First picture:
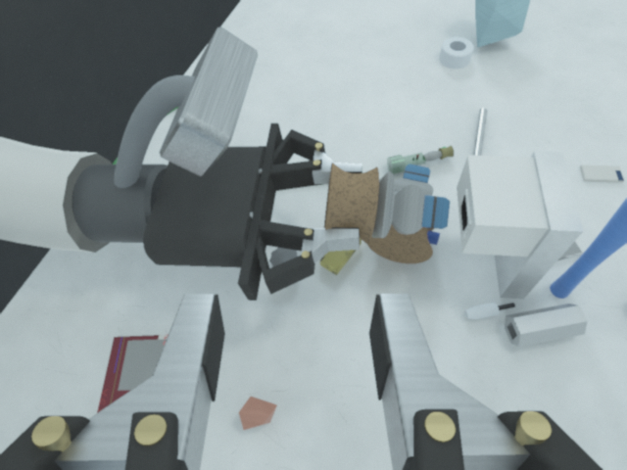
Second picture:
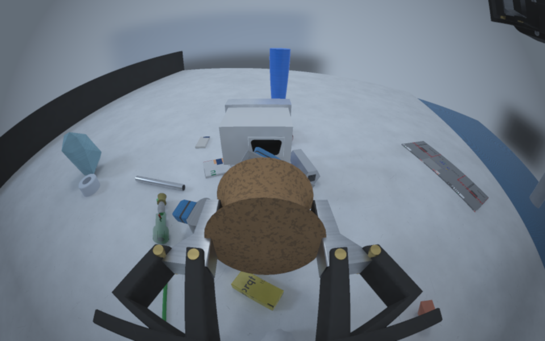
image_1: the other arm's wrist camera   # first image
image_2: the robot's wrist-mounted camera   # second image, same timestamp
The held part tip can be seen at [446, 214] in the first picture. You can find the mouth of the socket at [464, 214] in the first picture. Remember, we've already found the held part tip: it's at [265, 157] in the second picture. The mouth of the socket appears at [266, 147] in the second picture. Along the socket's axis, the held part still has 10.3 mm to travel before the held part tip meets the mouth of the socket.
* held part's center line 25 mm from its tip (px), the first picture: [407, 209]
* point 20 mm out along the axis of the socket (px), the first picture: [431, 212]
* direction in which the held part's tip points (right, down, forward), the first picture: [0.99, 0.11, 0.00]
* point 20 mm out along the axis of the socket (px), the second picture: [266, 163]
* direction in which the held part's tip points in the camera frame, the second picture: [-0.04, -0.52, 0.85]
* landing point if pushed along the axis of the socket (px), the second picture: [265, 149]
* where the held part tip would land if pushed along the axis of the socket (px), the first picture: [463, 214]

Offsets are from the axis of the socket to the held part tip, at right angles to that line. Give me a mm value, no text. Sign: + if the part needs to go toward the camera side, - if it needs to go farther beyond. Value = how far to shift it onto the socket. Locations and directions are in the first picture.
1.8

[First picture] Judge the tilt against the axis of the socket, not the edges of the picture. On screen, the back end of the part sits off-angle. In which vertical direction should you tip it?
Down

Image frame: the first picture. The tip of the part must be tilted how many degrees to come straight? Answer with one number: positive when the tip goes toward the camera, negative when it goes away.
+6°

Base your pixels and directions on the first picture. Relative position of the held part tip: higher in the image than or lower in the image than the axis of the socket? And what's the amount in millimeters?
0.6 mm lower

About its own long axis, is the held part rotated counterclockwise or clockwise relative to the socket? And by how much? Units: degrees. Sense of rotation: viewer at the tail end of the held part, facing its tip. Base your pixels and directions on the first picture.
30 degrees clockwise
